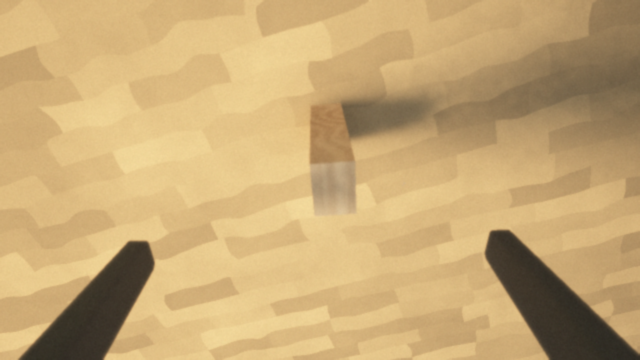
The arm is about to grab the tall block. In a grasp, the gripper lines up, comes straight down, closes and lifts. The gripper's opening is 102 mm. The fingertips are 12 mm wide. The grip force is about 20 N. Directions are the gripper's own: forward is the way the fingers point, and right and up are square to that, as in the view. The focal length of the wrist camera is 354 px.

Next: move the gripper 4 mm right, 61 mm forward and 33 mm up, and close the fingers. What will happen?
The fingers miss it, and close on air.

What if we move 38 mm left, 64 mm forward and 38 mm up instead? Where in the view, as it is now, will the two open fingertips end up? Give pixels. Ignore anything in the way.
[99, 80] and [346, 74]
